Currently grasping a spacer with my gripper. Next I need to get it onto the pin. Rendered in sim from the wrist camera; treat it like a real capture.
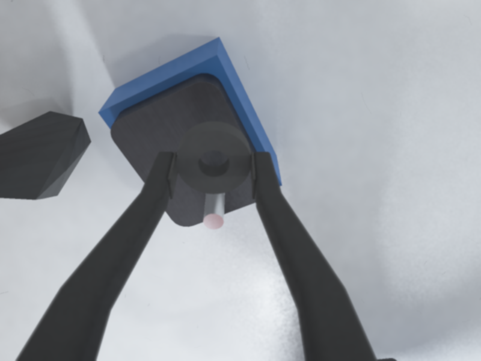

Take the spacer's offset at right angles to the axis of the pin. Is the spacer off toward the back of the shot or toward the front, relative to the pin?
Toward the front
